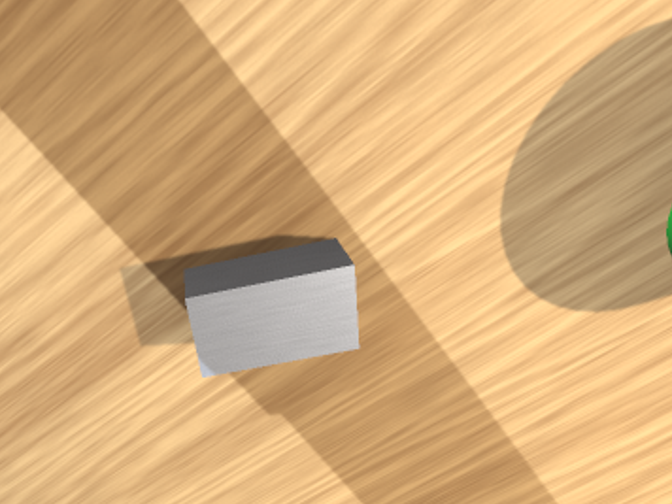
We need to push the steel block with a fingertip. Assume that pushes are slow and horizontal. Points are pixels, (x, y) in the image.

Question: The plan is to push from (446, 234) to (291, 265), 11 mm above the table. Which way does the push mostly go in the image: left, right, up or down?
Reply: left

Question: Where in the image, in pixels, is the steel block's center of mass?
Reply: (269, 307)

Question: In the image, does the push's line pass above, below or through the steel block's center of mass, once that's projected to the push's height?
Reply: Above it

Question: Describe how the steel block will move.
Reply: It slides, and turns counterclockwise by about 20° (seen from above).
